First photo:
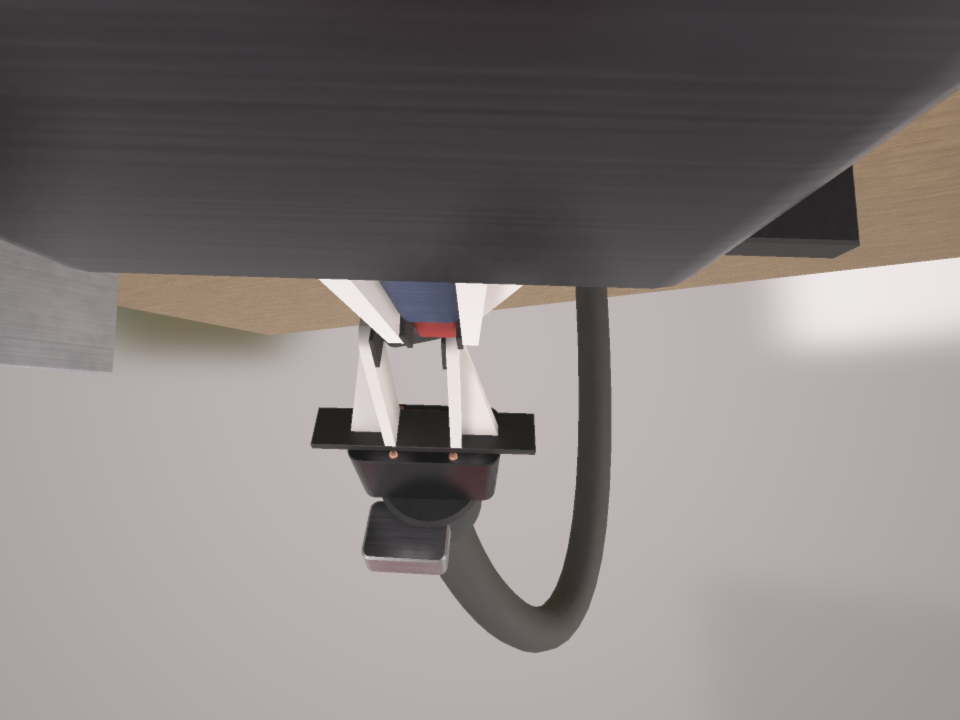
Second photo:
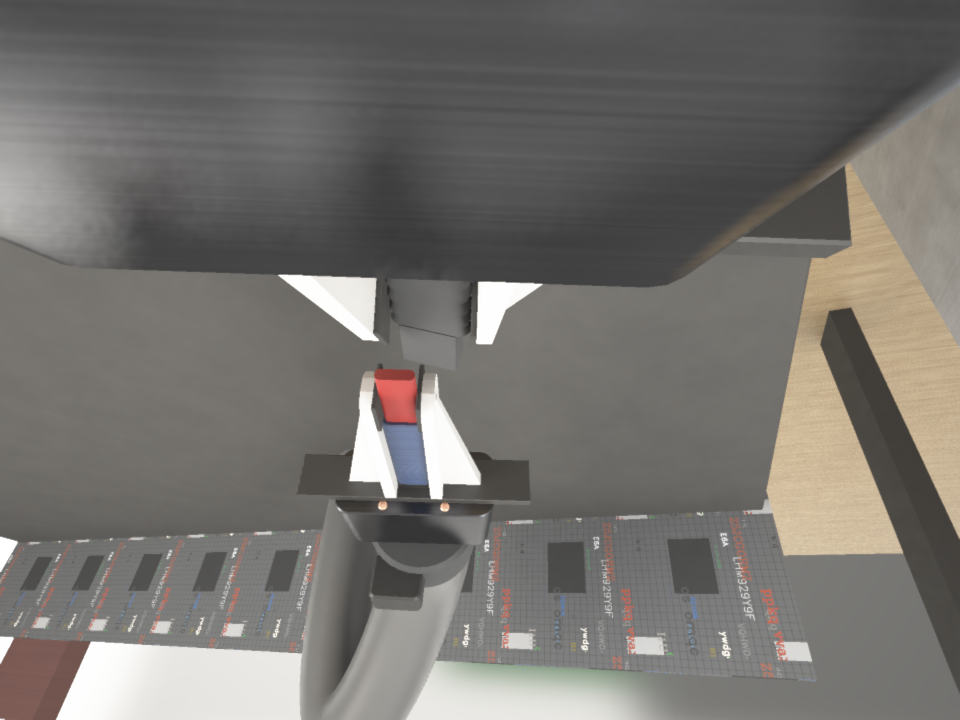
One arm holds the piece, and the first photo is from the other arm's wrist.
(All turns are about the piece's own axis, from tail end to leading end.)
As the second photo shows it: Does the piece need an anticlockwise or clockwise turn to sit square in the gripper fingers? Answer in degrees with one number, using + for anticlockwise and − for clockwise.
13

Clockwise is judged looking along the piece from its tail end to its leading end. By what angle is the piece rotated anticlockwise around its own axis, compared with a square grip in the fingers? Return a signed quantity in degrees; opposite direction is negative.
-13

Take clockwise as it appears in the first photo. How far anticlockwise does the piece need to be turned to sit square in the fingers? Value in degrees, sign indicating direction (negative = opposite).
-13

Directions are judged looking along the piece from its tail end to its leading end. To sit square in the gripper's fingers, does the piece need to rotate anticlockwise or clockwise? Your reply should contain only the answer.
Anticlockwise
